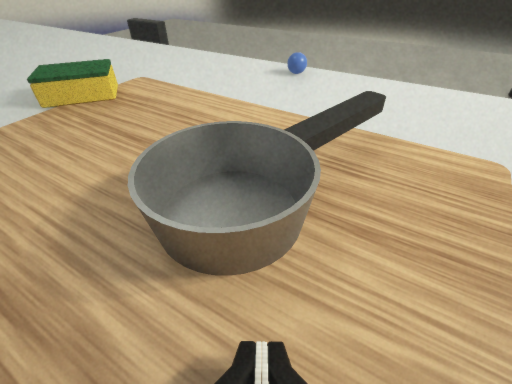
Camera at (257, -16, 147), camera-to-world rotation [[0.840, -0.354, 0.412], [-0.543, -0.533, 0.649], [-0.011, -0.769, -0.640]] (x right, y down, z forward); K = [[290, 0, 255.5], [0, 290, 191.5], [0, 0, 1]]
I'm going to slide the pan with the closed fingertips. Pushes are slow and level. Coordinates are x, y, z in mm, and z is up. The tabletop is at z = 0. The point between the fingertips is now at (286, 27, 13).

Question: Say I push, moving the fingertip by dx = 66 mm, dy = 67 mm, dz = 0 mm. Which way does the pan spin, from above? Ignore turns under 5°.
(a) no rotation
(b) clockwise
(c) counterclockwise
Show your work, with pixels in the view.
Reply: The push goes from (261, 354) to (287, 207).
In the view, it goes mostly up.
The center of mass is at (241, 189). Projected to the push's height, it's at (241, 194).
The push's line passes right of the center of mass.
Pushing up, right of the center of mass, turns it counterclockwise.
Answer: c
